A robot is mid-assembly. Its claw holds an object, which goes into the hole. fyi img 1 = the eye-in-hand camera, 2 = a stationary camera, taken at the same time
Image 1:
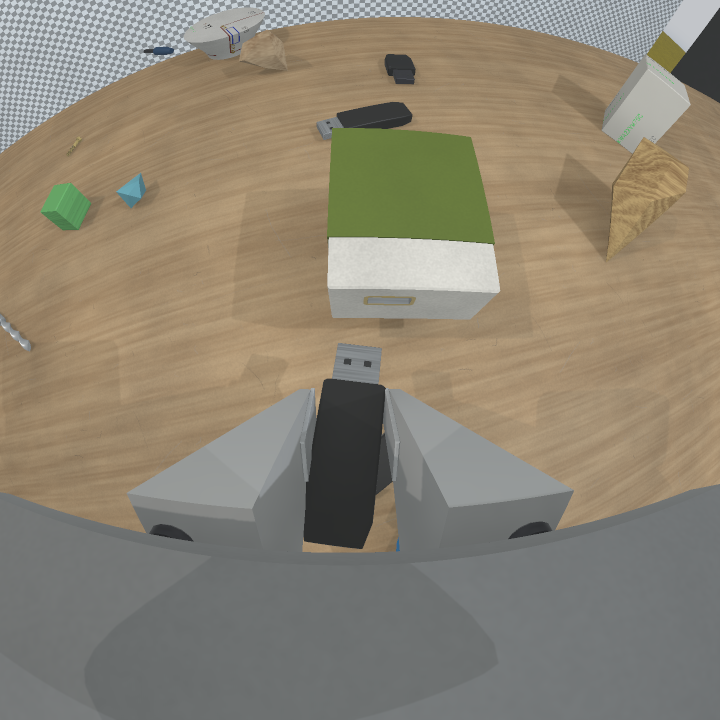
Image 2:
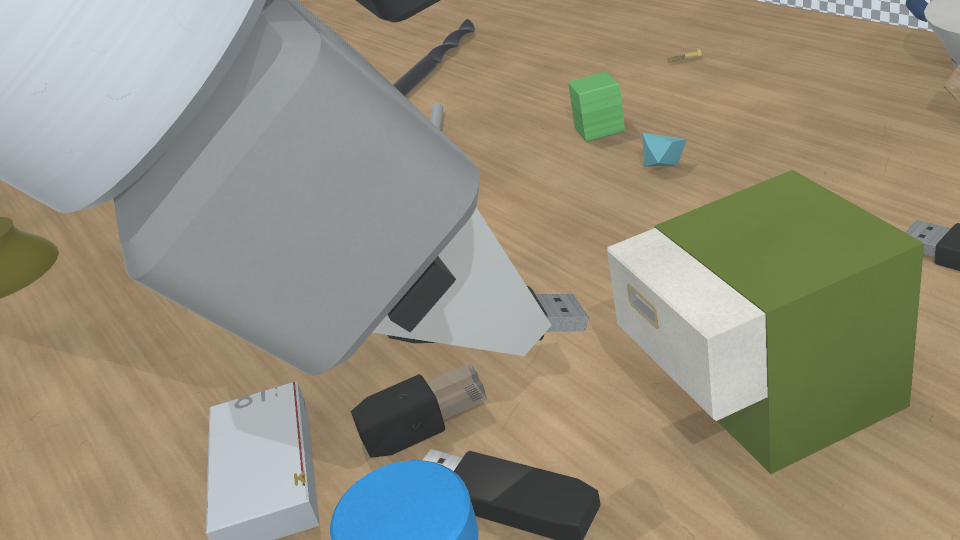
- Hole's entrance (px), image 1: [389, 300]
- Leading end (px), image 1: [359, 349]
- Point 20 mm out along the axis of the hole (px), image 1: [391, 370]
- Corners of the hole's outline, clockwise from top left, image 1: [368, 297], [412, 298], [409, 304], [367, 303]
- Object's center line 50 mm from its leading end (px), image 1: [334, 538]
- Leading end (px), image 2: [579, 312]
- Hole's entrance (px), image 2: [642, 305]
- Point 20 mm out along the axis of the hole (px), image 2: [574, 335]
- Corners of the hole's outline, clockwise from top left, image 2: [629, 286], [654, 310], [656, 325], [631, 302]
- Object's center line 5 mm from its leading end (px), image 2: [561, 312]
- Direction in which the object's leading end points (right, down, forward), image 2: [0.96, 0.00, 0.29]
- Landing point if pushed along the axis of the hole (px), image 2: [625, 292]
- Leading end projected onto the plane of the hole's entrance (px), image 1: [359, 301]
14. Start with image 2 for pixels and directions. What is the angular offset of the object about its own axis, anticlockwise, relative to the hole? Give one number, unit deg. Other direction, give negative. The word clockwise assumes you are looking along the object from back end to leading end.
0
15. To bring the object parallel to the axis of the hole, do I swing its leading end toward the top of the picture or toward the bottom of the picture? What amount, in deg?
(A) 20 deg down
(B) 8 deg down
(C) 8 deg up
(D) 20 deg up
D
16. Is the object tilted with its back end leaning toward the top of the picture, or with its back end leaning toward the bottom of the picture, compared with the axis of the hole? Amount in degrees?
Up, 20 deg
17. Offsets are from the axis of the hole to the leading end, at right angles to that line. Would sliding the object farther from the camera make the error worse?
Yes
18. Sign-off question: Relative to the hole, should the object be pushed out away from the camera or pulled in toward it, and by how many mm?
In toward the camera, 7.1 mm
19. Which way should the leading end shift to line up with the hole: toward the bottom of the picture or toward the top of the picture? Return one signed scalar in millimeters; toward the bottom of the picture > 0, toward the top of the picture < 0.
4.9
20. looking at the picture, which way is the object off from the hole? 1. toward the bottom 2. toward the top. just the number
2
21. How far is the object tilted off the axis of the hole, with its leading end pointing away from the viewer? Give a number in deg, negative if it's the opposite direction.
7
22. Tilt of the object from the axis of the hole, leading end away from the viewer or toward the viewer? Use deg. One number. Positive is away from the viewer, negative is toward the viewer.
7
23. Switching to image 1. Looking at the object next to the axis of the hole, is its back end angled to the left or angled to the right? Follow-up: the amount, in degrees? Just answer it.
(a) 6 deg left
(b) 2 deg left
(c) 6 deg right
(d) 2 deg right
a
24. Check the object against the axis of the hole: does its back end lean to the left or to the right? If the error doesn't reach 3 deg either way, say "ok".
Left
